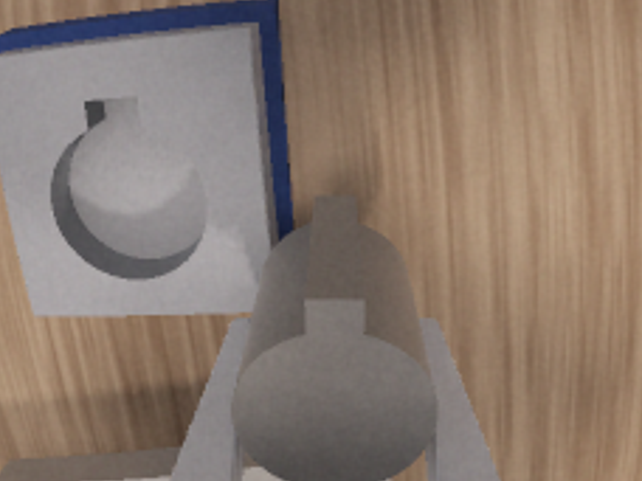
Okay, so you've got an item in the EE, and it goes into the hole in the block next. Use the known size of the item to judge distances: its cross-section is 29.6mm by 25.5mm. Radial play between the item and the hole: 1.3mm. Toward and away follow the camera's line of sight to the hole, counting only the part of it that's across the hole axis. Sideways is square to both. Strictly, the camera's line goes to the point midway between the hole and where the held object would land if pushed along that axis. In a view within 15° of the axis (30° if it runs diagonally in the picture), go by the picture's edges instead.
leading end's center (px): x=334, y=289
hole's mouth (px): x=126, y=204
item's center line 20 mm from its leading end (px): x=334, y=353
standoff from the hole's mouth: 1.2 mm
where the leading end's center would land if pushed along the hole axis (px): x=334, y=286

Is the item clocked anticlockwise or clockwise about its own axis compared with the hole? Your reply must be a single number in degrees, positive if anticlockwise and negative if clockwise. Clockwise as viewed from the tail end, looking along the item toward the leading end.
-4

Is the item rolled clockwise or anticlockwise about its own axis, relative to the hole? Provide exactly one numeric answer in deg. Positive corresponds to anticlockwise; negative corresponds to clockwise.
-4

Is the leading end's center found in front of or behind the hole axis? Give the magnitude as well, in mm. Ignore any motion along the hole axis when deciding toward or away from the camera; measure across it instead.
0.6 mm behind

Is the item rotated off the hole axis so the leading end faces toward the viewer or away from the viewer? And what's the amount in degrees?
0°
